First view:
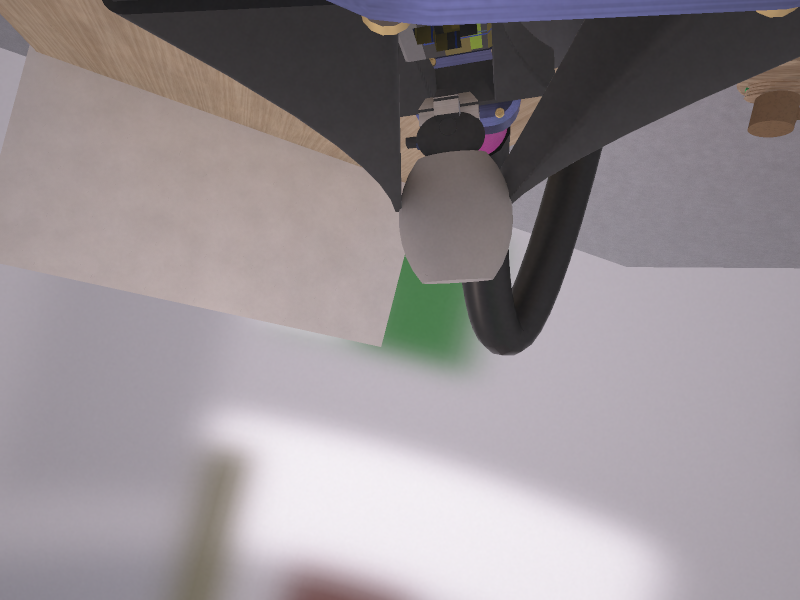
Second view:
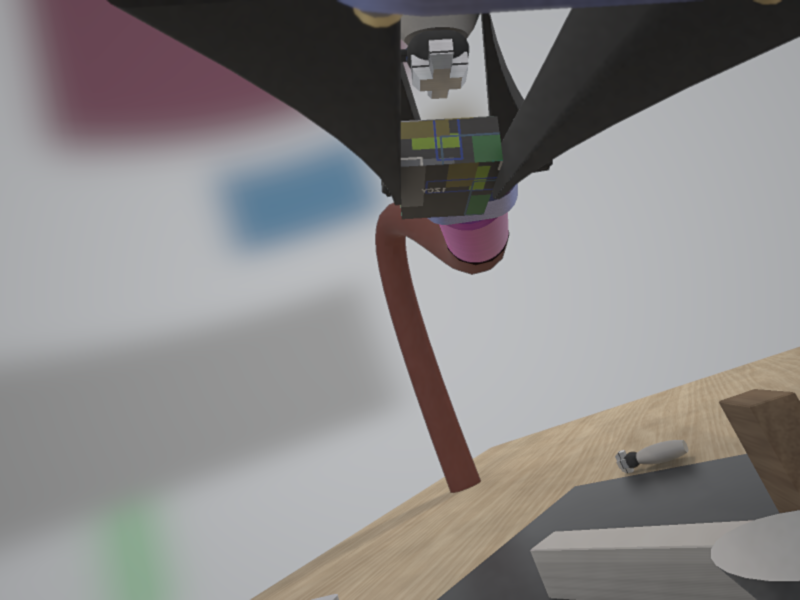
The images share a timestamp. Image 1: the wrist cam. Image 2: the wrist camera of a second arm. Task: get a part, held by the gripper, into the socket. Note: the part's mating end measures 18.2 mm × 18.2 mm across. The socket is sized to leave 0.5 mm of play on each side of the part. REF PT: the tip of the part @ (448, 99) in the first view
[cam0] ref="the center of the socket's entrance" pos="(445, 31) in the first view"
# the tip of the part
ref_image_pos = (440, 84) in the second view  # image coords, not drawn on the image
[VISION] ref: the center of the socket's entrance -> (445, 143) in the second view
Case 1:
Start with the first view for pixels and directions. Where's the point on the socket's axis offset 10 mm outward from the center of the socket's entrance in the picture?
(446, 62)
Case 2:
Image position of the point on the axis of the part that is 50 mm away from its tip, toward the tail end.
(456, 257)
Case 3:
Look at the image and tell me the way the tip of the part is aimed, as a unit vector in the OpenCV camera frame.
[-0.04, -1.00, 0.07]
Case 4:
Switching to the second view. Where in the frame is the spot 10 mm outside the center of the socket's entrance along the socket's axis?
(443, 117)
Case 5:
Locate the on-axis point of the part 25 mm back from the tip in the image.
(434, 23)
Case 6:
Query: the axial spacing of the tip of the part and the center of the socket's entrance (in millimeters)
20.2 mm
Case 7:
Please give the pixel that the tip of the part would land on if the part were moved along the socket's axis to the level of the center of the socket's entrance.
(445, 137)
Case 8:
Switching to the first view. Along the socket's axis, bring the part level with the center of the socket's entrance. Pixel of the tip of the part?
(445, 37)
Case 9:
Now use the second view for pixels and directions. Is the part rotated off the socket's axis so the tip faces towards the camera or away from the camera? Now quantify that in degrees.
0°
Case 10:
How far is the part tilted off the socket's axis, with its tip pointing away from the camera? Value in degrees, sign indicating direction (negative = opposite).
0
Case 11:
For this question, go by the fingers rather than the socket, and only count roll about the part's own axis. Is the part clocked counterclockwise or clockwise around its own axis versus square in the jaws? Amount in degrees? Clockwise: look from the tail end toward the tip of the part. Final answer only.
Counterclockwise, 12°
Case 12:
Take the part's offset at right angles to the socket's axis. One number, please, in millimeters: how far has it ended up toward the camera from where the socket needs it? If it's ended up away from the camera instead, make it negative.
+3.1 mm
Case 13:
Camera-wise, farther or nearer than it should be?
Nearer
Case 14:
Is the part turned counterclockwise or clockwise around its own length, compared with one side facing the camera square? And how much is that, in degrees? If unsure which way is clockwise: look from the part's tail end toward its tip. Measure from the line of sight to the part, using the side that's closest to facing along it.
Counterclockwise, 8°
